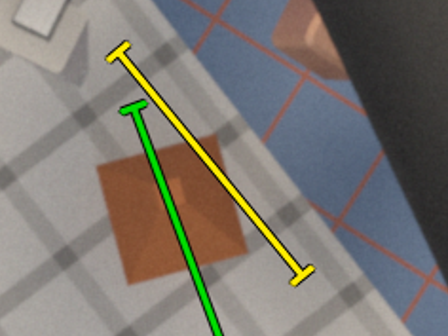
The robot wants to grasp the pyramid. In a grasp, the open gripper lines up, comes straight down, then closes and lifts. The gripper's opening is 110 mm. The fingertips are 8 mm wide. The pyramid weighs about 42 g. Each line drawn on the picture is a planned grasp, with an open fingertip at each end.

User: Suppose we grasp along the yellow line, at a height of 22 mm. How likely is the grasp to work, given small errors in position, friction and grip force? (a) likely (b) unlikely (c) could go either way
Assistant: b
